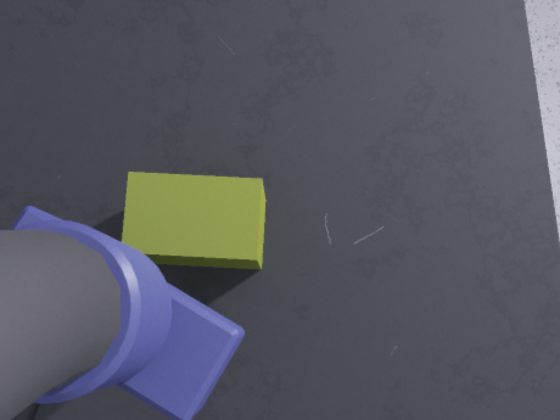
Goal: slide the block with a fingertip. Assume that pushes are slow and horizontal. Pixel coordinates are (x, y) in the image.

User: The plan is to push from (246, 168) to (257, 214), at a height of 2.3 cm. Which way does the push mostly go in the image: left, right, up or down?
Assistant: down

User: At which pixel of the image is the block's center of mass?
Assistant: (199, 224)

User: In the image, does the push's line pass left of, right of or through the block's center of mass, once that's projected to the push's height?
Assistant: Right of it

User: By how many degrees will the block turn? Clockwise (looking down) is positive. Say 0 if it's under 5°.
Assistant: 27
